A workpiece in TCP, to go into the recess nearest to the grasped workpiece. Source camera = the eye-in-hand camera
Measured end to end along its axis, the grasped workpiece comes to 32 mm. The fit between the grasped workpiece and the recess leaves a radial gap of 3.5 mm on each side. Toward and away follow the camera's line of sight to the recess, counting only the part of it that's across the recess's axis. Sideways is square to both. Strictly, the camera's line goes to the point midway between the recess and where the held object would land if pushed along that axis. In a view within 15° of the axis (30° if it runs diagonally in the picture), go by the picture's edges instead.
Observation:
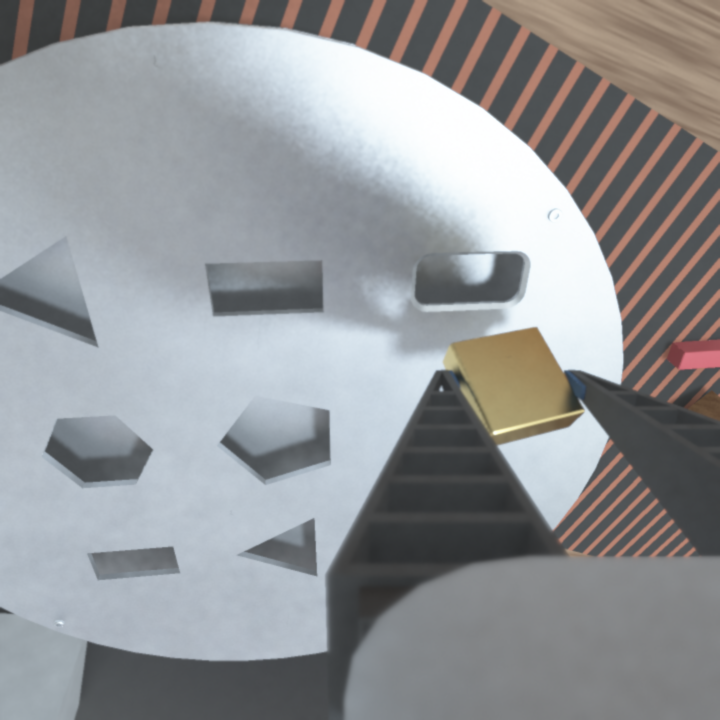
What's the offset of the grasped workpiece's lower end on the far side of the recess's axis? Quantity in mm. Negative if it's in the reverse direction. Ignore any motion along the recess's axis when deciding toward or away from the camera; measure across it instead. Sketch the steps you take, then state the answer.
Leading end at x=489, y=343, recess at x=470, y=281
Gap along the axis ≈ 22.0 mm
Pushed straight in, it lands at x=470, y=312
Its miss has a component of 25.8 px to the far side
Scale that way ≈ 2.36 px/mm
Offset = 25.8 / 2.36 = 10.9 mm
Answer: 10.9

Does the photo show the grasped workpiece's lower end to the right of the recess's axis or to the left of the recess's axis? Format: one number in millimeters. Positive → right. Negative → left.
-5.9

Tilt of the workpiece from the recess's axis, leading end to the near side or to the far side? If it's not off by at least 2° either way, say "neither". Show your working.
If it were straight, the workpiece would be seen about 37° from end-on
It's seen about 65° from end-on
Its rear end leans 65 - 37 = 28° to the far side, so its leading end points to the near side
Answer: Near side

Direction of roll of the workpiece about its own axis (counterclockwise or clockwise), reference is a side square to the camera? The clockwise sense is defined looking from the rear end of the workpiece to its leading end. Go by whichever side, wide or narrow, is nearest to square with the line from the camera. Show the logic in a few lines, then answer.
Across its leading end, its midline runs from x=446, y=352 to x=530, y=335
Square to the camera, that would run from x=446, y=364 to x=533, y=322
So it's rolled about 31° clockwise
Answer: Clockwise

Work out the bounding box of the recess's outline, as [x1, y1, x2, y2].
[414, 254, 528, 308]

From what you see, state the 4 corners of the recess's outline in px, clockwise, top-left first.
x=418, y=257, x=528, y=254, x=519, y=304, x=414, y=308

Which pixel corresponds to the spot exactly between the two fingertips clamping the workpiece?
x=507, y=375

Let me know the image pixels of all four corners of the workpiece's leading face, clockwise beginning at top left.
x=450, y=342, x=537, y=325, x=524, y=344, x=442, y=361

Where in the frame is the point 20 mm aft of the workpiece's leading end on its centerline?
x=515, y=396

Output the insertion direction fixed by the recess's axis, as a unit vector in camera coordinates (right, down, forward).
[-0.11, -0.52, 0.84]

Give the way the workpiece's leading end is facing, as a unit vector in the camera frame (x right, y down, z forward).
[-0.28, -0.82, 0.51]

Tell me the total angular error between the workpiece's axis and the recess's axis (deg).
28
